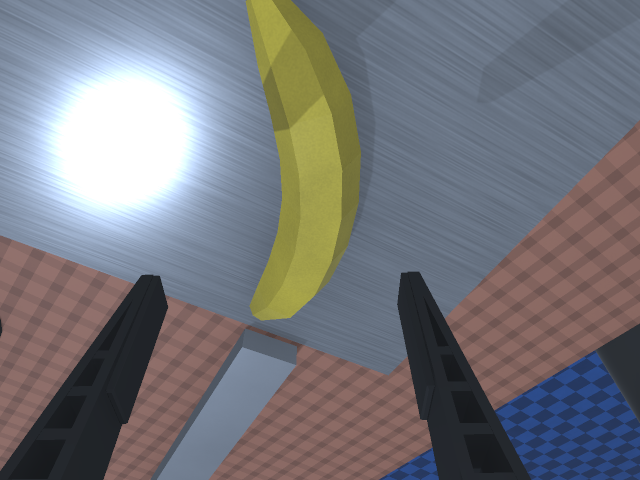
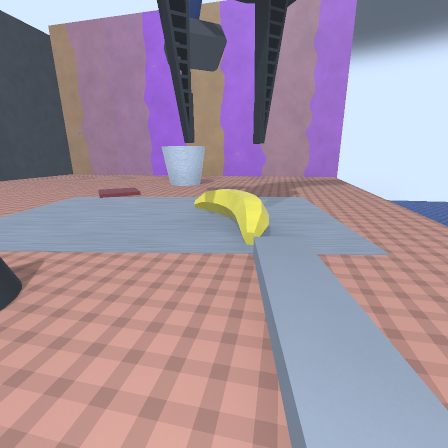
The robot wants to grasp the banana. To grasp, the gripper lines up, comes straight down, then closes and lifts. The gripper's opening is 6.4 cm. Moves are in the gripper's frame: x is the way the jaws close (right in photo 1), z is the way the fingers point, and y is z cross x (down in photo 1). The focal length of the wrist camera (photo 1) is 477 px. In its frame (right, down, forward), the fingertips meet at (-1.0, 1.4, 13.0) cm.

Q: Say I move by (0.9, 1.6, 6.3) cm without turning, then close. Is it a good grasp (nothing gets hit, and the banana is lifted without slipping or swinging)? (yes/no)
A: yes

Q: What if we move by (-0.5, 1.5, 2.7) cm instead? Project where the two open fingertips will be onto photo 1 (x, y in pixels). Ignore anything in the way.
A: (177, 271) and (367, 268)

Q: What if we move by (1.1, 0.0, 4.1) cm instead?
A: (226, 210) and (413, 208)

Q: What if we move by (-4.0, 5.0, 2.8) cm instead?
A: (105, 339) and (272, 337)

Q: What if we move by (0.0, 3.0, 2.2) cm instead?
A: (197, 311) and (381, 308)

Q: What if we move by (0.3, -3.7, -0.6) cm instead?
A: (136, 183) and (431, 180)

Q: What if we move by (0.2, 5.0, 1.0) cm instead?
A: (205, 375) and (386, 373)

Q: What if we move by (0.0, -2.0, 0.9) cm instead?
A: (157, 211) and (401, 208)
